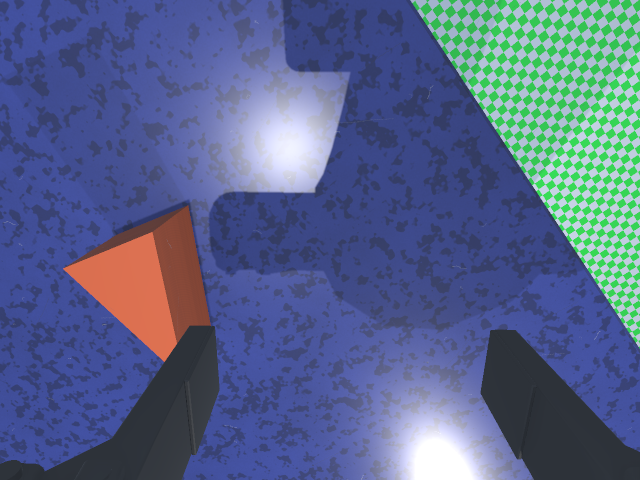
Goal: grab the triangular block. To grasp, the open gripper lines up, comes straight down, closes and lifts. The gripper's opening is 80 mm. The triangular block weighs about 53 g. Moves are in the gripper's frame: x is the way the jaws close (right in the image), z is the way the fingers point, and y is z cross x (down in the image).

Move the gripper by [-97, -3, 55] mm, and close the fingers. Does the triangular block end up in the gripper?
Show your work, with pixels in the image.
Open fingertips: [20, 273] and [208, 275]
Their height above the table: 35 mm
Way in: clear.
The fingers overlap it by 10 mm from their tips.
Width at the pads: 40 mm
Once gripped, the pads press on it head-on.
Weight: about 53 g
Center of mass: [156, 275], 8 mm horizontally from the middle of where it's gripped
The pads can hold that.
Answer: Yes.

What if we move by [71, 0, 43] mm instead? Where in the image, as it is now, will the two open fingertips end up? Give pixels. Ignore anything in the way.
[422, 298] and [622, 300]
